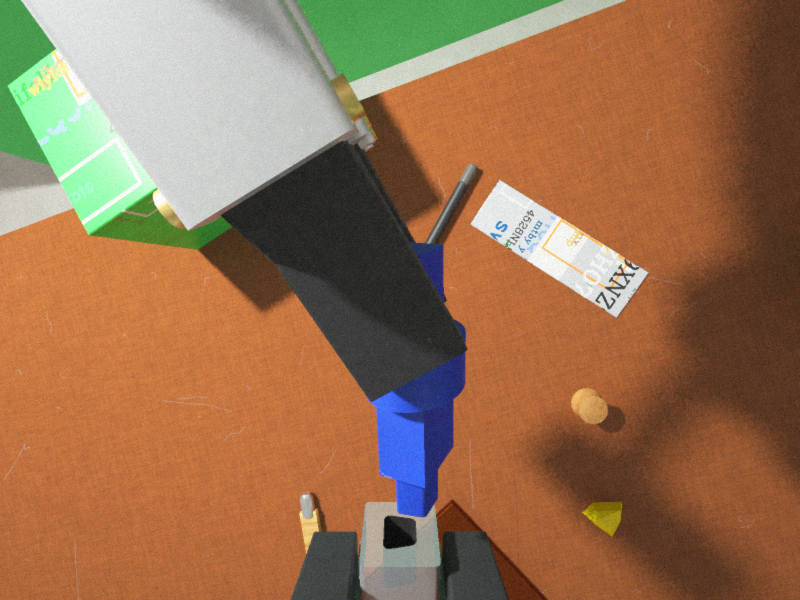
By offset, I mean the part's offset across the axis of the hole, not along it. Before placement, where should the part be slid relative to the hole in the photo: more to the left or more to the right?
It should be slid more to the left.
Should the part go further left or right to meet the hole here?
left
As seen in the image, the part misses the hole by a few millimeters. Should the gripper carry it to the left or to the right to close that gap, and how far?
To the left, 4 mm
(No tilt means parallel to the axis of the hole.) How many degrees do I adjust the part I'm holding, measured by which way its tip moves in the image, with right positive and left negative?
-2°
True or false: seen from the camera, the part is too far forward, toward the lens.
True
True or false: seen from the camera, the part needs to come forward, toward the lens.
False
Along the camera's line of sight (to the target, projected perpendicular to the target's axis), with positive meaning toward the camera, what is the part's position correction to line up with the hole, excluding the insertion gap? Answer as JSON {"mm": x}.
{"mm": -4}
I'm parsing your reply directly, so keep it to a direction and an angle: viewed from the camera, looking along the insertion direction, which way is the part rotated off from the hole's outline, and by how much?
clockwise 27°
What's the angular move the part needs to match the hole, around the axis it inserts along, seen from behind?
27 degrees counterclockwise
